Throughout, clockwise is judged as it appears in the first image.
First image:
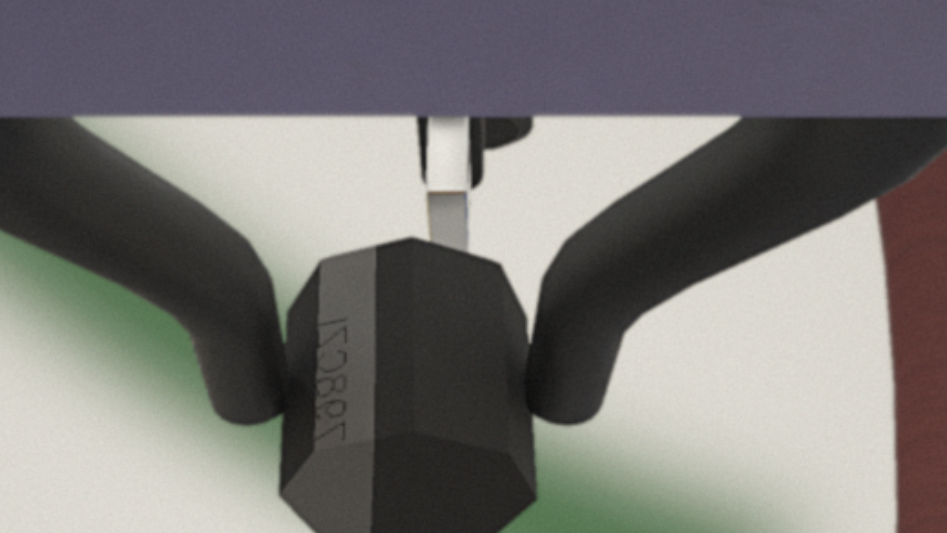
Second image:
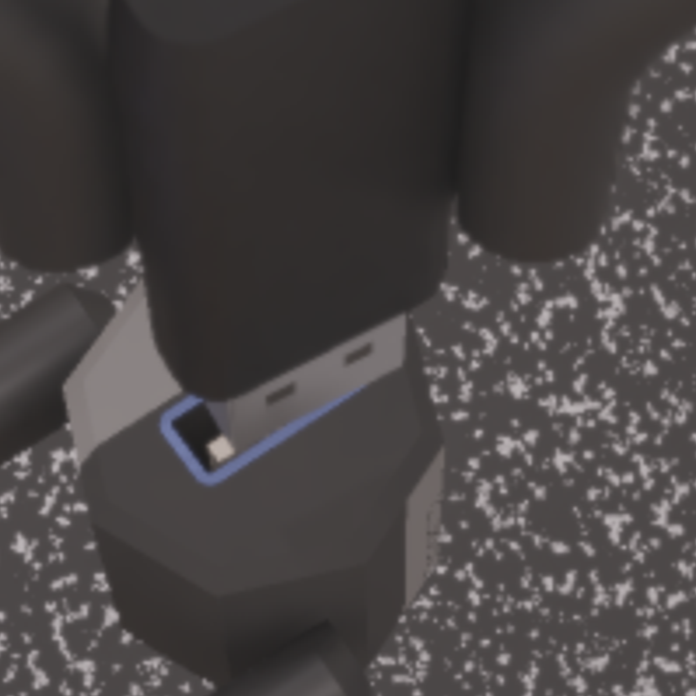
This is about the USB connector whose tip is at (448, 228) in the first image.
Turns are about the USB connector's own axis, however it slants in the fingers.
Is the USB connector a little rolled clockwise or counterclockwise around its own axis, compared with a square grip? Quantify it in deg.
Clockwise, 27.6 degrees
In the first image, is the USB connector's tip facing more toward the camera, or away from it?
Toward
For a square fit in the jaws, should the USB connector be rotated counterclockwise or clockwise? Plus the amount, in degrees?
Counterclockwise, 27.6 degrees
